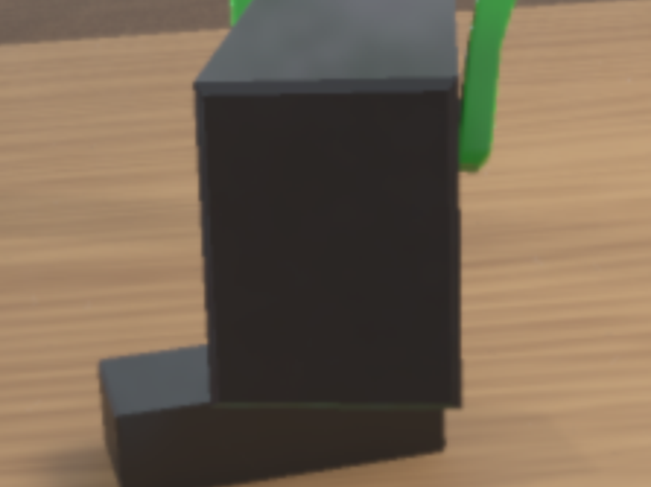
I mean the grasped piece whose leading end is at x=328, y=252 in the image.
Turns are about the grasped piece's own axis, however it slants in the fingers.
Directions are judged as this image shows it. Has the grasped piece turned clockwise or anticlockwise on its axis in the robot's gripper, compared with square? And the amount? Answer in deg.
anticlockwise, 7°
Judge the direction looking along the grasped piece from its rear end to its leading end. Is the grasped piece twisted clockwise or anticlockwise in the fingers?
clockwise
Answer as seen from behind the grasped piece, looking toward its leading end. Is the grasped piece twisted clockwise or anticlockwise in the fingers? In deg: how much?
clockwise, 7°
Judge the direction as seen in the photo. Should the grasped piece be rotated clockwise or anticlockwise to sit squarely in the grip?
clockwise
